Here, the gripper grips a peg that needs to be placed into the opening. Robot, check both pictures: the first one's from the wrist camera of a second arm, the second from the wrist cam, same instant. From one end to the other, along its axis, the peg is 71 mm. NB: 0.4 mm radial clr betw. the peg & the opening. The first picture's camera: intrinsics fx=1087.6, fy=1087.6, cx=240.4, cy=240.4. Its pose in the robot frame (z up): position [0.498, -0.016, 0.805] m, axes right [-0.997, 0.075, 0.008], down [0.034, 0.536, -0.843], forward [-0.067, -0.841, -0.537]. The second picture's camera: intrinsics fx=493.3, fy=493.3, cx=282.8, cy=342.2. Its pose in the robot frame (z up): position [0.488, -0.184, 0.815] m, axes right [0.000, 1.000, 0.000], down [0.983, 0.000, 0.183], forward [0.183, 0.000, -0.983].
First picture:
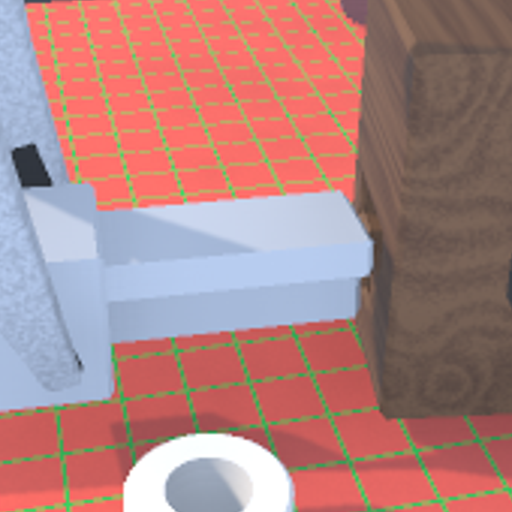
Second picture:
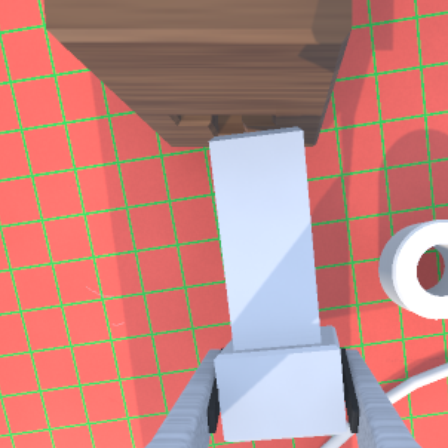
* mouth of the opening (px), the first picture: (367, 252)
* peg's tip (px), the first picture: (358, 262)
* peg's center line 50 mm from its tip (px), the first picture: (98, 287)
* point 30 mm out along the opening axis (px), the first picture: (219, 257)
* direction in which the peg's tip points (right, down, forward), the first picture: [0.98, -0.09, 0.15]
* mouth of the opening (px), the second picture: (227, 128)
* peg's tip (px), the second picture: (260, 140)
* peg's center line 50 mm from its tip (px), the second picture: (280, 342)
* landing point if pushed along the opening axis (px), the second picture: (259, 125)
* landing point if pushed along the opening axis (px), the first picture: (376, 261)
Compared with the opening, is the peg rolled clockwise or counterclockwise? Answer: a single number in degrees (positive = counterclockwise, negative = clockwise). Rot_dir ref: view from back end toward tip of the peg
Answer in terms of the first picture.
4
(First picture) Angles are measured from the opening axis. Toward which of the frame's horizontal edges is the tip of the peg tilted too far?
Toward the top edge
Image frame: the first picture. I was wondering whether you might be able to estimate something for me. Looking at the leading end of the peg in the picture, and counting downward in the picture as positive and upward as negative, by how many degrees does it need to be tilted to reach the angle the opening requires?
+3°
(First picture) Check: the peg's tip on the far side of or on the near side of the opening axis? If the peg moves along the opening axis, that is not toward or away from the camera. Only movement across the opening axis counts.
near side
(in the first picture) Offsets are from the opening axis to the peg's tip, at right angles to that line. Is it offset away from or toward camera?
Toward
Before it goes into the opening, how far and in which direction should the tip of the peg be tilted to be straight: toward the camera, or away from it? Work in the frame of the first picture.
5° toward the camera
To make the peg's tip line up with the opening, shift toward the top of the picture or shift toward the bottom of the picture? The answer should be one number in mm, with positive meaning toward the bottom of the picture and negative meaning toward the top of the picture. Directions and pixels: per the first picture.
-1.9
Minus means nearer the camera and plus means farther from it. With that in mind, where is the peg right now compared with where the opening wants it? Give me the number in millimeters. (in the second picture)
-3.7 mm
